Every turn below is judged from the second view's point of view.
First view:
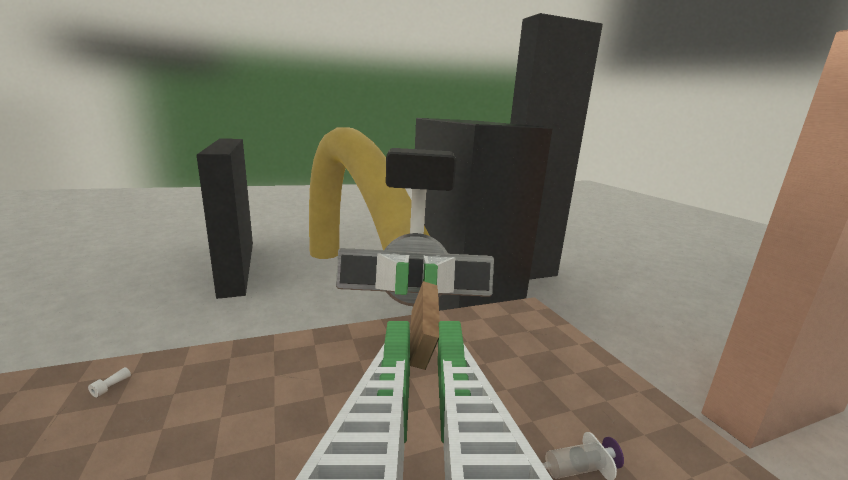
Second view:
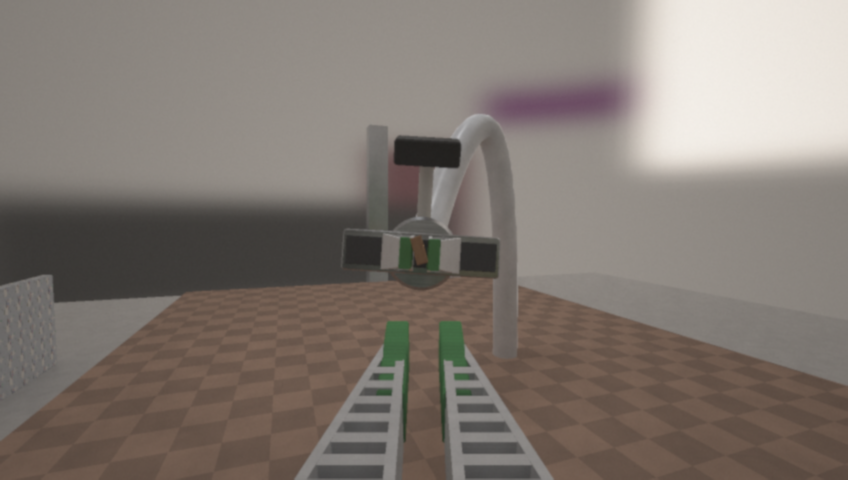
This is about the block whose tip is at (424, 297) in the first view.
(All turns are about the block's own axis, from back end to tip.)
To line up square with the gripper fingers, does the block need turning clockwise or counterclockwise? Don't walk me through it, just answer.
clockwise
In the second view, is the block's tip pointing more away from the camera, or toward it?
toward
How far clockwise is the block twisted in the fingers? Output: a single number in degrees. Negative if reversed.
-19
